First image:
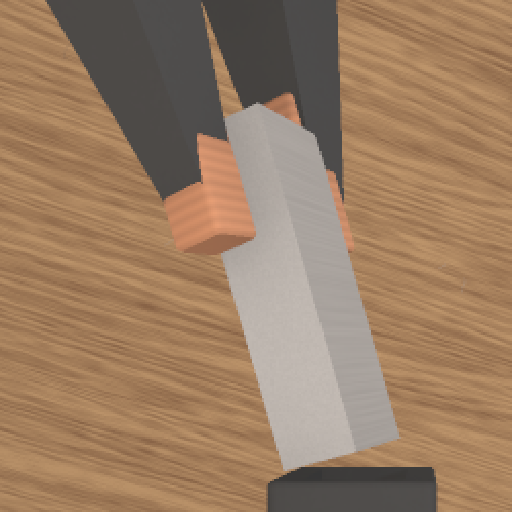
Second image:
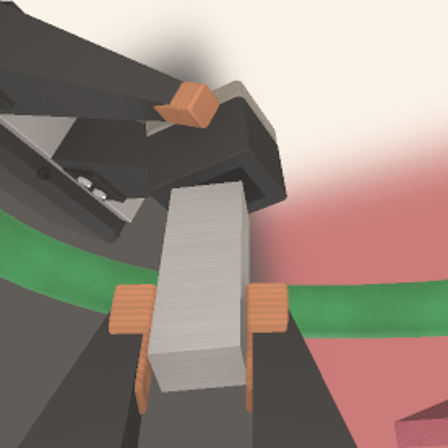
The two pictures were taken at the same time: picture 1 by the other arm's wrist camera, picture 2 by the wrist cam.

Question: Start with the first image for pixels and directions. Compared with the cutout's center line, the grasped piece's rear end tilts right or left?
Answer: left
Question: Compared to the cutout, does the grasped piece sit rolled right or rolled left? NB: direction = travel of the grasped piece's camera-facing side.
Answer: left
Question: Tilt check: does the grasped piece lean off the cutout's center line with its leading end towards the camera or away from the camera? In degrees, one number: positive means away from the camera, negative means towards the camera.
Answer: -2
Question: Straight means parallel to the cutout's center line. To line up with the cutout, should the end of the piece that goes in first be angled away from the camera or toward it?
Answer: away
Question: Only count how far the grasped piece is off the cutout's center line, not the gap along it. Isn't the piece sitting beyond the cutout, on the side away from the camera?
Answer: No
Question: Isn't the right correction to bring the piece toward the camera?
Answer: No
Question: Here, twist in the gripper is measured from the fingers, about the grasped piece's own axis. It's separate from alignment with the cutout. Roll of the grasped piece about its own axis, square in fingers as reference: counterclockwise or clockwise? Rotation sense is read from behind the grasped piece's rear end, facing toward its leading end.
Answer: counterclockwise
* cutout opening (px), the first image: [359, 474]
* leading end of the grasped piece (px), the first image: [344, 453]
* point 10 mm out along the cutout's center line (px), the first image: [359, 405]
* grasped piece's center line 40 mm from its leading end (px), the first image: [267, 182]
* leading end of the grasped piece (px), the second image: [211, 204]
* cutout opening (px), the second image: [219, 195]
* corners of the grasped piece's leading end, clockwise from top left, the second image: [171, 188], [242, 181], [248, 218], [182, 225]
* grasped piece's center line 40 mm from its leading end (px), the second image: [201, 339]
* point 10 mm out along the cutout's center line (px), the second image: [223, 230]
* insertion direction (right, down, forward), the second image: [-0.12, -0.82, 0.57]
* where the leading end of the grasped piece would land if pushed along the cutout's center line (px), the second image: [210, 193]
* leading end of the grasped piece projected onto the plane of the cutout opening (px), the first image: [345, 474]
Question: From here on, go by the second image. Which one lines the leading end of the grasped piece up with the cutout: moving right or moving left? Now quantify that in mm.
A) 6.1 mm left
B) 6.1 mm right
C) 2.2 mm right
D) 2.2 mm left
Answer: C
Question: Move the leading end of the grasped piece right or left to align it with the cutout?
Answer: right
